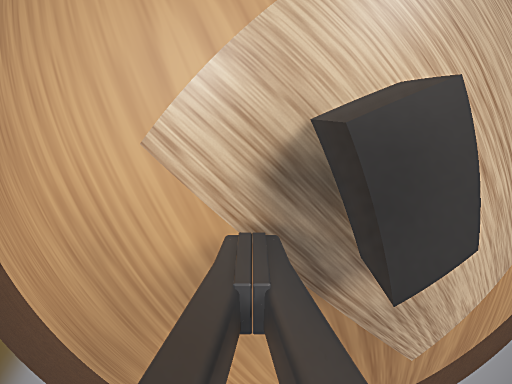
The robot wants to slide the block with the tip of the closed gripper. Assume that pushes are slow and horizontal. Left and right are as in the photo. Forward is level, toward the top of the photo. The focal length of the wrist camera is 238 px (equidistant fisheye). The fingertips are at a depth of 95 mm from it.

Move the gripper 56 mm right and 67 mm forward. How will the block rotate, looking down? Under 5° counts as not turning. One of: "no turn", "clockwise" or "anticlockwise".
clockwise

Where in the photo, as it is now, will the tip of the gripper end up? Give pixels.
(398, 95)
